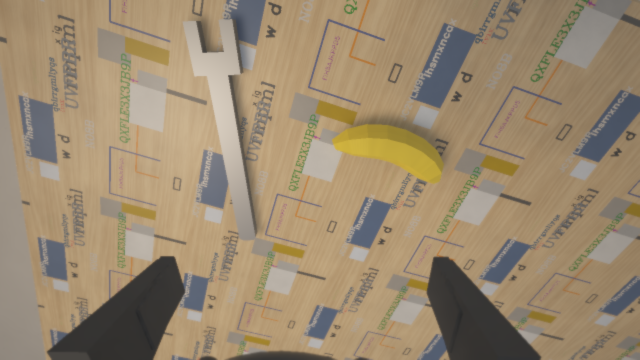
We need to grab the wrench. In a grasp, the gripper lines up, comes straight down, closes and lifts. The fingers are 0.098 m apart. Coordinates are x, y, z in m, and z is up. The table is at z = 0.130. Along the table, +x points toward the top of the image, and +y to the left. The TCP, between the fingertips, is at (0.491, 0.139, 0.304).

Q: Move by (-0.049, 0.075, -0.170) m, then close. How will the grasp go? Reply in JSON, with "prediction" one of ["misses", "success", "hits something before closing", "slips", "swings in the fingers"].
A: {"prediction": "success"}

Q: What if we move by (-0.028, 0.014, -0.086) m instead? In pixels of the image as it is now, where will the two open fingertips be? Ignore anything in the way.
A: (223, 213) and (365, 213)

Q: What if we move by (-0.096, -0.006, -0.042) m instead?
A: (247, 336) and (395, 337)

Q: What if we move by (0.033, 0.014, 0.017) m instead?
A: (88, 234) and (418, 234)

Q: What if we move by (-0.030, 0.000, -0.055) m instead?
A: (230, 245) and (393, 245)

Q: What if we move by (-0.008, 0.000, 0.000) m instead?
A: (185, 289) and (425, 290)

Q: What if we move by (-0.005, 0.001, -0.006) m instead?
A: (186, 272) and (420, 273)

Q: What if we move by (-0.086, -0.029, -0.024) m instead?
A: (277, 353) and (443, 355)

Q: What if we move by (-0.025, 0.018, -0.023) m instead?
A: (175, 278) and (371, 278)
